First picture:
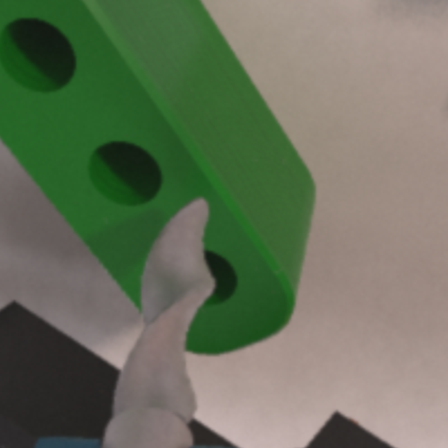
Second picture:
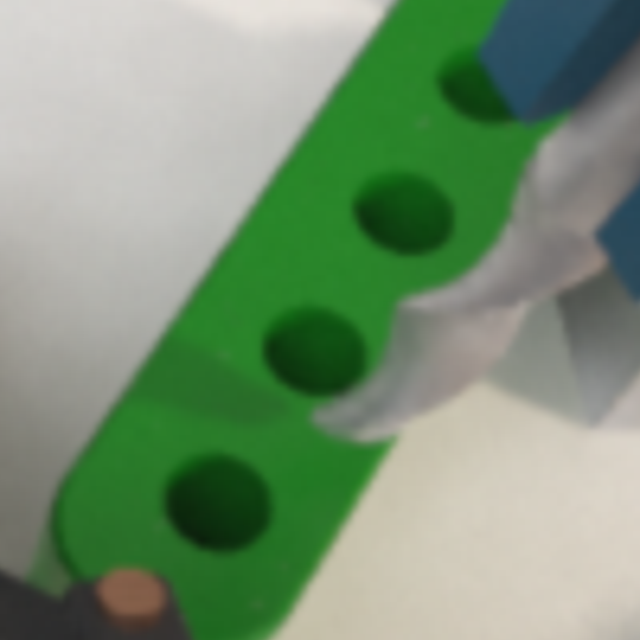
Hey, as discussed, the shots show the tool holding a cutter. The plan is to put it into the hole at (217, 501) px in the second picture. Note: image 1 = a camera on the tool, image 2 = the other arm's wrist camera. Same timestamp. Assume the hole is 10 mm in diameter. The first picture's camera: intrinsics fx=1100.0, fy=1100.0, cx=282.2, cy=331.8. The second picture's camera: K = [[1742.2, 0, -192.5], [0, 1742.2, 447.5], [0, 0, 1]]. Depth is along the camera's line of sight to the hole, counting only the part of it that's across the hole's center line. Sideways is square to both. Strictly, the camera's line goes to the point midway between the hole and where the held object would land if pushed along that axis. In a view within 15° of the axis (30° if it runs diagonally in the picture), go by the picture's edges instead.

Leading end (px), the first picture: [189, 224]
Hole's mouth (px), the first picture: [202, 277]
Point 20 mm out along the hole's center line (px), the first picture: [173, 372]
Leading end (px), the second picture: [358, 420]
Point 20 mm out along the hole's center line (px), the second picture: [274, 398]
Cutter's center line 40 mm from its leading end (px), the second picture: [592, 188]
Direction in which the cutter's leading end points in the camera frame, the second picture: [-0.10, 0.37, 0.92]
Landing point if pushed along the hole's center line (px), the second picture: [340, 448]
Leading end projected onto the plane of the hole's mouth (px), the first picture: [197, 200]

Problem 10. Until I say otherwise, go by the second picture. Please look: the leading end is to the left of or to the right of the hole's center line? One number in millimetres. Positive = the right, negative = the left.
7

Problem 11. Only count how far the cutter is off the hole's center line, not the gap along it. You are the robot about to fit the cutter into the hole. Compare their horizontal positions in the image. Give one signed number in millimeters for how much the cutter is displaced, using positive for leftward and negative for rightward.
-7 mm

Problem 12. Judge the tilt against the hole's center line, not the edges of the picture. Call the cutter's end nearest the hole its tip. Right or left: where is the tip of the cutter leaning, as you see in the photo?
left

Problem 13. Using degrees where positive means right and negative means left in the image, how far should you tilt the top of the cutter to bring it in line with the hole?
-6°

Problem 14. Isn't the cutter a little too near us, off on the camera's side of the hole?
No

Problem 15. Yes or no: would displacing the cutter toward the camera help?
Yes

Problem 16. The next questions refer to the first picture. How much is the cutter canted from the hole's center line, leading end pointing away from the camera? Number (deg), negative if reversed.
4

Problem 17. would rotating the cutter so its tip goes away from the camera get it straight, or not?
no
